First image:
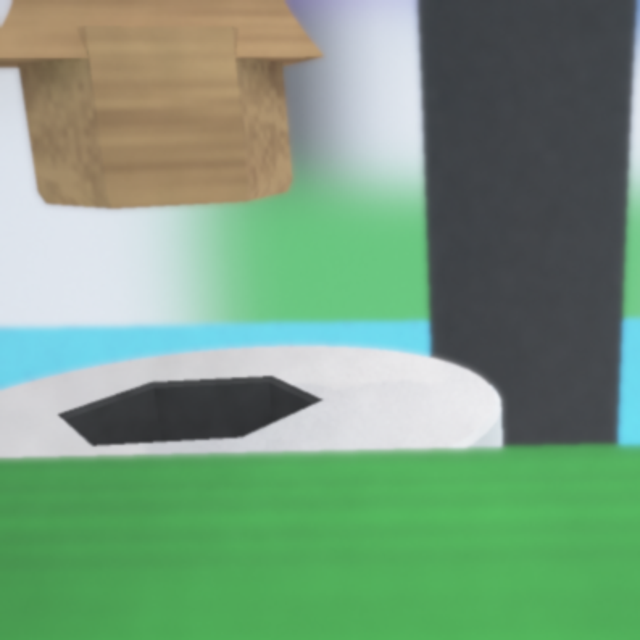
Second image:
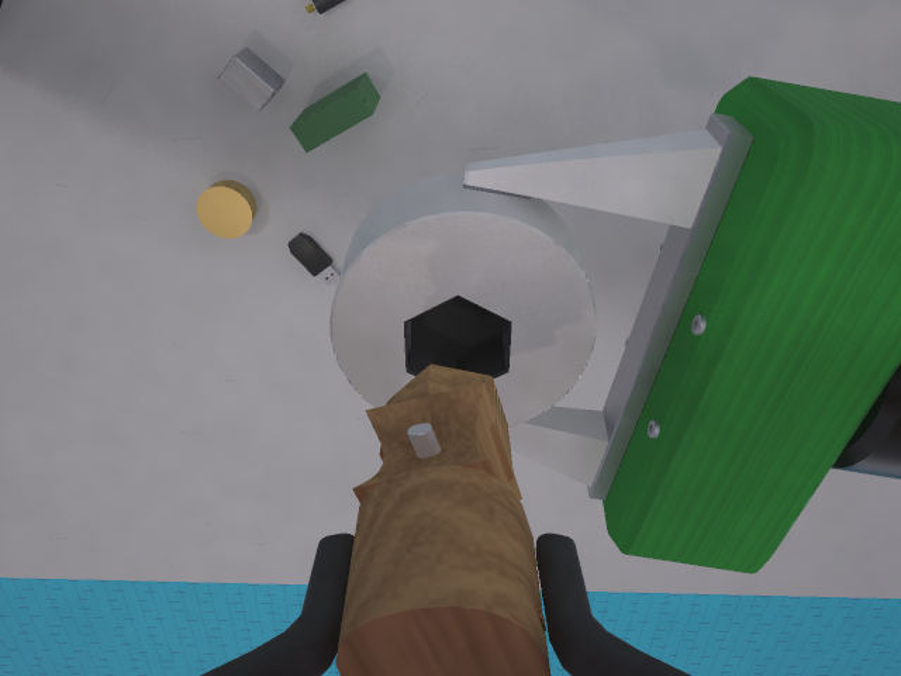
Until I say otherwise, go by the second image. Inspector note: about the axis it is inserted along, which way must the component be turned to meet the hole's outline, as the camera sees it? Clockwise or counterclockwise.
clockwise

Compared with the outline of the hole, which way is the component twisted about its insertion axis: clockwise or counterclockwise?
It's twisted counterclockwise.

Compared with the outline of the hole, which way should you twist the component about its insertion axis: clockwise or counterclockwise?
Twist it clockwise.

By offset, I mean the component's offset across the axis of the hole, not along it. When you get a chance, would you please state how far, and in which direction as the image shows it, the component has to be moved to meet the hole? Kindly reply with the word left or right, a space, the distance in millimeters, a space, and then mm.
right 2.4 mm

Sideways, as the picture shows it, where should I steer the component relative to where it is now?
Further right

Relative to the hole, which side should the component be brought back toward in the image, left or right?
Right
